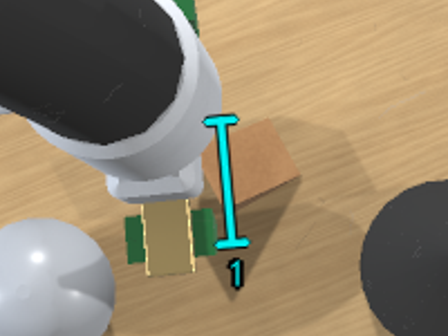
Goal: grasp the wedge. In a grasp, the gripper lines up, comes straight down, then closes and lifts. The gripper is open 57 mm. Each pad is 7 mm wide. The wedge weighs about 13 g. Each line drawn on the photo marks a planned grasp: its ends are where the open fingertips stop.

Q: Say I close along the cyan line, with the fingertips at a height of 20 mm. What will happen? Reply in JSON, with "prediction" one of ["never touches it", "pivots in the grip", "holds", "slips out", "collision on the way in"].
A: {"prediction": "holds"}
